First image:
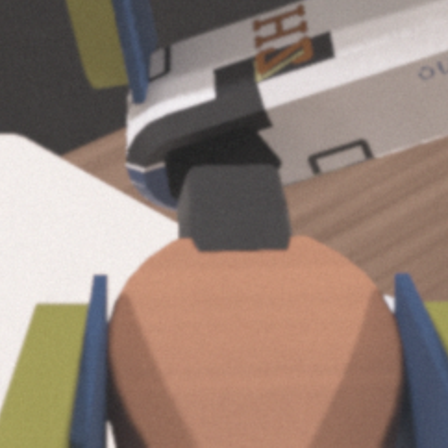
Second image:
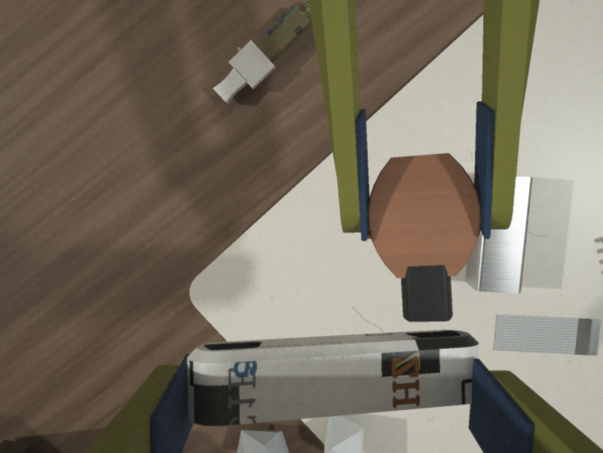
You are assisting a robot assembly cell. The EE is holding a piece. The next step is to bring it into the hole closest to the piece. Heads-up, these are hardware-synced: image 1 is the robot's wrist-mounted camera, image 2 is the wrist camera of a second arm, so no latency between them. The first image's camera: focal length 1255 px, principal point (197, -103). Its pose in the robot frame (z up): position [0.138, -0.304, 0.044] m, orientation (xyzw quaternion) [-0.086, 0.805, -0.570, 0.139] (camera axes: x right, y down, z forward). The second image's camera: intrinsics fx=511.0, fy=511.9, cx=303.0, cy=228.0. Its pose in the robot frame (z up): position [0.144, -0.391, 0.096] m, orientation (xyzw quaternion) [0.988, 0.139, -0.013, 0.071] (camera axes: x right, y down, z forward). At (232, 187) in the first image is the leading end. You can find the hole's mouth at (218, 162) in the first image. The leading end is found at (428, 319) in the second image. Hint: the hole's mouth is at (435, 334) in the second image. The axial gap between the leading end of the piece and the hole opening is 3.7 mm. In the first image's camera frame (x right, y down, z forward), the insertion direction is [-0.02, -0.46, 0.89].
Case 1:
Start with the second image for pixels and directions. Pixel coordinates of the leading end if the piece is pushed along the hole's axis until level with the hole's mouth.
(428, 333)

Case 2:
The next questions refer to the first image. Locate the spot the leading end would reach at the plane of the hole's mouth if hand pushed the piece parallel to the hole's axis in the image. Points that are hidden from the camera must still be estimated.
(231, 166)

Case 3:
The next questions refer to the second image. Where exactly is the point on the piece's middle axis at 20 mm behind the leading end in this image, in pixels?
(424, 242)

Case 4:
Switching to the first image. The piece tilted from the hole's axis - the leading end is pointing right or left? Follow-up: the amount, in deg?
2° left

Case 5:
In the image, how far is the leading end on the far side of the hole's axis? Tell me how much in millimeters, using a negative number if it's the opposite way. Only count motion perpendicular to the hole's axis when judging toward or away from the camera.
1

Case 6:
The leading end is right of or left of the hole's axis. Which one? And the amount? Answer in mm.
2 mm right

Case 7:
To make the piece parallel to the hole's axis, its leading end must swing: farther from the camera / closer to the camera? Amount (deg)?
1° closer

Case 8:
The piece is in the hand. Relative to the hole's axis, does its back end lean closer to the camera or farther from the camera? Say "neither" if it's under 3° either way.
neither

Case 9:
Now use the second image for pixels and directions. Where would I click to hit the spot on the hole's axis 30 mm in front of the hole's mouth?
(432, 218)

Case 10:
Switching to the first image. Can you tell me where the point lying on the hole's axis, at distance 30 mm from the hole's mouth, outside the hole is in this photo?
(228, 364)

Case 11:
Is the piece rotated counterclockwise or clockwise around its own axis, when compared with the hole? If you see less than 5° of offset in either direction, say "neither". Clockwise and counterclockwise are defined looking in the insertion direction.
clockwise

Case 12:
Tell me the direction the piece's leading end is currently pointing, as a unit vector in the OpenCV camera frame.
[-0.05, -0.45, 0.89]
